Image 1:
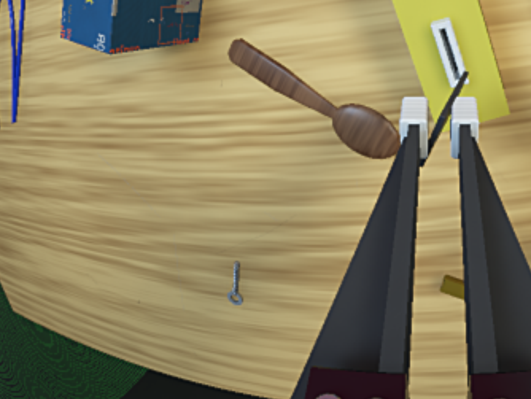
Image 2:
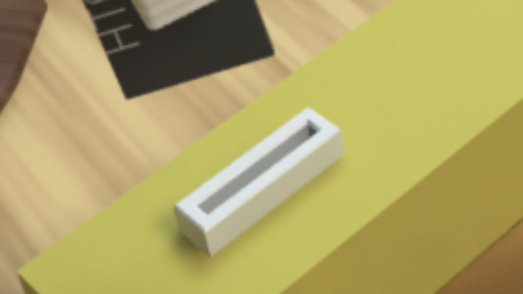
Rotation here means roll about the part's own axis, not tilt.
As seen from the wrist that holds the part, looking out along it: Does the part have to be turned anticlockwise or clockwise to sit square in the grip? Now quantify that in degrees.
20° anticlockwise

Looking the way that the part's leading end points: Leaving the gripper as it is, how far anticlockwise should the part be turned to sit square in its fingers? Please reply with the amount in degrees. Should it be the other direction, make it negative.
20

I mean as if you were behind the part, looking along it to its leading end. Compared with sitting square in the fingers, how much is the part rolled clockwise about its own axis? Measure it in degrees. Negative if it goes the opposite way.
20
